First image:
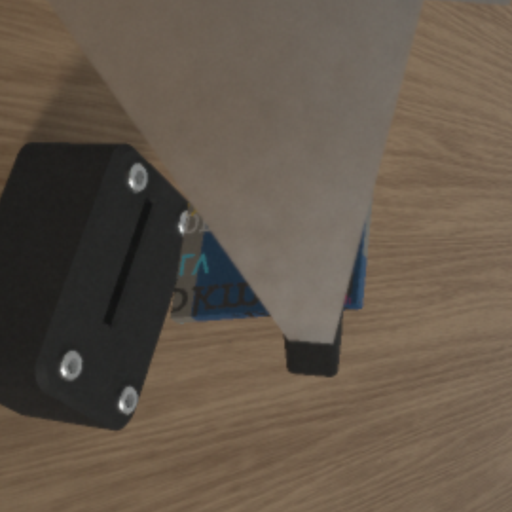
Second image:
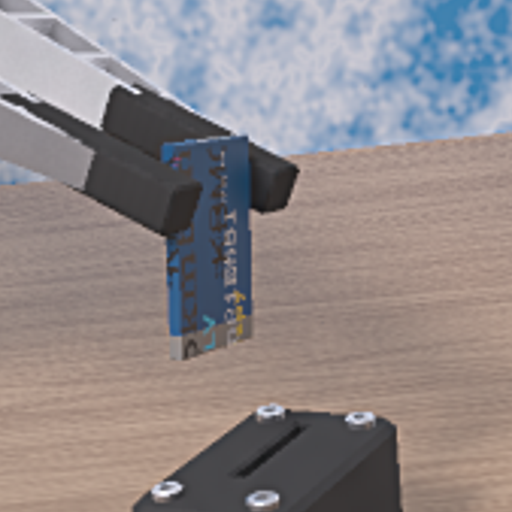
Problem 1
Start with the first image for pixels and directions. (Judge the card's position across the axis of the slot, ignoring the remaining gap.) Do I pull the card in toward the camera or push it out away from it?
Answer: Push it out away from the camera, 8.0 mm.
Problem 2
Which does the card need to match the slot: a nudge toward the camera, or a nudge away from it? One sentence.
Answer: It needs a nudge away from the camera.
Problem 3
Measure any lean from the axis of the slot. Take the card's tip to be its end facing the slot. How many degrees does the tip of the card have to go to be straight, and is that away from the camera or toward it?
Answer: 4°, away from the camera
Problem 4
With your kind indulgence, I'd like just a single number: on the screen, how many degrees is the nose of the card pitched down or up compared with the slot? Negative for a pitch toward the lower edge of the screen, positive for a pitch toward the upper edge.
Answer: -9°
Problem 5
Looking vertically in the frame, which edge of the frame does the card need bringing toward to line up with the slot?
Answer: The bottom edge
